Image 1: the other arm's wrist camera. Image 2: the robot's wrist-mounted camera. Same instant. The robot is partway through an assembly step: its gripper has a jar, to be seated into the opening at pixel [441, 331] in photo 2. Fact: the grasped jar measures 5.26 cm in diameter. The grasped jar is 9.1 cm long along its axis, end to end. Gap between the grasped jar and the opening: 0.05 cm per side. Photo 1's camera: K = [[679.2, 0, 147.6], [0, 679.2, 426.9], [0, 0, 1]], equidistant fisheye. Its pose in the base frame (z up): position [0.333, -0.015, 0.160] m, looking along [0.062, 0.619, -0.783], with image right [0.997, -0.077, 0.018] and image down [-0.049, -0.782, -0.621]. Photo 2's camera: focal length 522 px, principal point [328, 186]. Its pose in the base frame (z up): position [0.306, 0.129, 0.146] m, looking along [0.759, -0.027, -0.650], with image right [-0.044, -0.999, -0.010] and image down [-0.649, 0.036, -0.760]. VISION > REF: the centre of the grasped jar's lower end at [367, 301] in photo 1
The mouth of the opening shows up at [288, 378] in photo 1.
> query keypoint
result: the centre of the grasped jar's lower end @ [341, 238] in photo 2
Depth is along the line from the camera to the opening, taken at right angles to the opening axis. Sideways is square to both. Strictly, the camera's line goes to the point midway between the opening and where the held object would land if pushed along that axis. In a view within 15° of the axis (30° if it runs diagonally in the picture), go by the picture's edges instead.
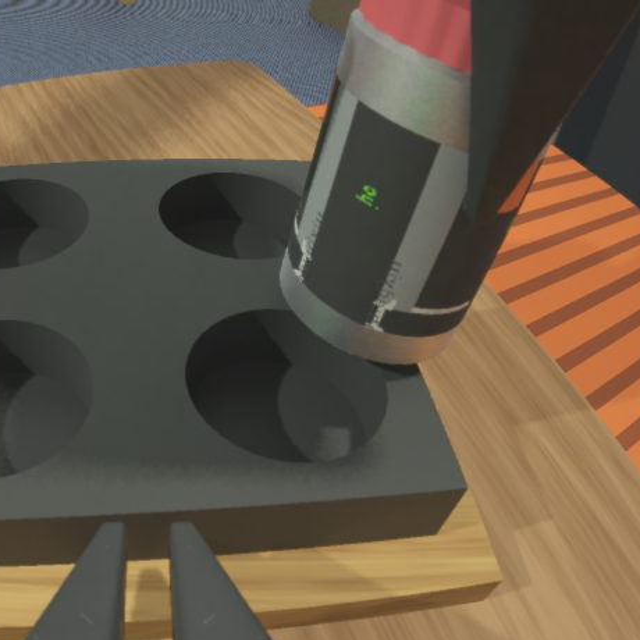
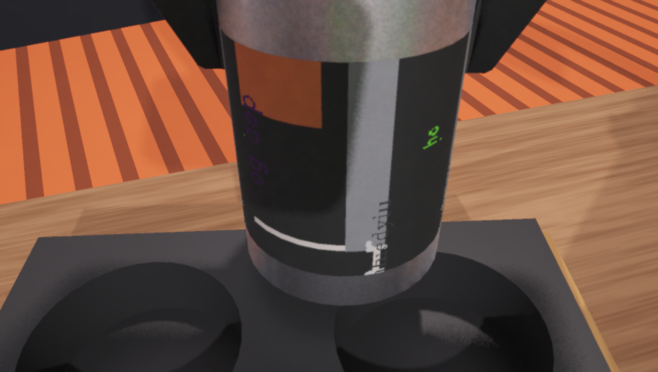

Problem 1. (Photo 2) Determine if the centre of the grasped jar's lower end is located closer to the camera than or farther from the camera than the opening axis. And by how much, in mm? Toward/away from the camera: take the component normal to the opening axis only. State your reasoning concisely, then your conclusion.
Photo 2: bottom at [341, 238], opening at [441, 331]
Photo 1: bottom at [367, 301], opening at [288, 378]
Let g be the gap along the axis, d the offset away from photo 2's camera, and s the offset to the right in photo 2
s ≈ -28.4 mm
In photo 2 it looks 17.1 mm out along the axis: 0.58 g + 0.8 d + 0.14 s = 17.1
In photo 1 it looks 16.7 mm across the axis (right is positive): 0.98 d + 0.19 s = 16.7
Solving: g = 5.2 mm, d = 22.5 mm
So: Farther, 22.5 mm
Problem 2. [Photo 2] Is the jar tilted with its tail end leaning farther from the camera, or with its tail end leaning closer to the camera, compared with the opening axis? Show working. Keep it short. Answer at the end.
Bottom at [341, 238]
50 mm back along its center line: [344, 72]
If it were straight, that would be at [343, 80]
The difference has a component of 9.1 px farther from the camera
At about 2.27 px/mm, that's 9.1 / 2.27 = 4.0 mm
Its tail end leans asin(4.0 / 50) = 5° that way, so its bottom points closer to the camera
So: Farther
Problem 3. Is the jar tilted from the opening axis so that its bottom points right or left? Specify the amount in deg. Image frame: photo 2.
0°
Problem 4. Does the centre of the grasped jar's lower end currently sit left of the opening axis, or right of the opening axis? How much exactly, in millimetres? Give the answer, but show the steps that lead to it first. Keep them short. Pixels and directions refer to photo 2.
Bottom at [341, 238], opening at [441, 331]
Gap along the axis ≈ 5.8 mm
Pushed straight in, it lands at [341, 252]
Its miss has a component of 106.1 px left
Scale that way ≈ 3.74 px/mm
Offset = 106.1 / 3.74 = 28.4 mm
So: Left, 28.4 mm
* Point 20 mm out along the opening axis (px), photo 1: [302, 321]
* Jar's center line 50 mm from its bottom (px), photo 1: [427, 150]
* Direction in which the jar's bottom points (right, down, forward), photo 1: [-0.10, 0.62, 0.78]
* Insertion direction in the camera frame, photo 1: [-0.02, 0.62, 0.78]
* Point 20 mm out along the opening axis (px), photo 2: [452, 279]
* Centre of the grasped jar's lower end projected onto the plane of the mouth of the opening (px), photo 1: [362, 316]
